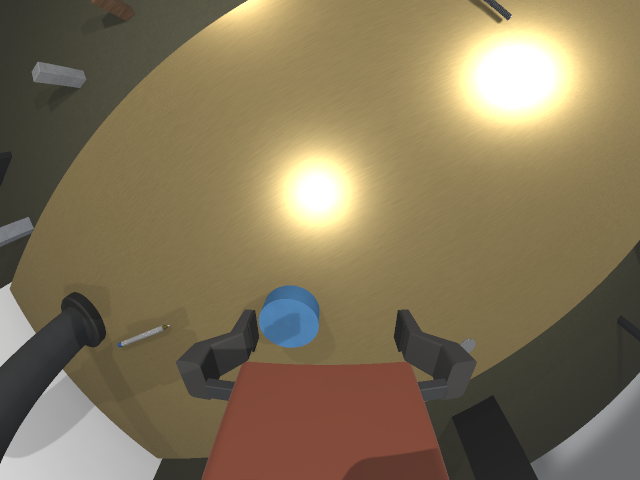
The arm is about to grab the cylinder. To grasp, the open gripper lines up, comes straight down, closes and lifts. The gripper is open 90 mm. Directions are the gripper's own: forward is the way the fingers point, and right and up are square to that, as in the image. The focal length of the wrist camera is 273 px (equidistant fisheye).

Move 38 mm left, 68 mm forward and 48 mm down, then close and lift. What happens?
The fingers miss it, and close on air.

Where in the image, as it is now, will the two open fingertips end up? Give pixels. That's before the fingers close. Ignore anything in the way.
(240, 322) and (333, 324)

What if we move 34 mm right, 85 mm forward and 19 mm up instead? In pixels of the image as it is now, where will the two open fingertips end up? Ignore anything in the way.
(314, 252) and (412, 252)

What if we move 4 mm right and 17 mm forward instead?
(267, 310) and (395, 310)
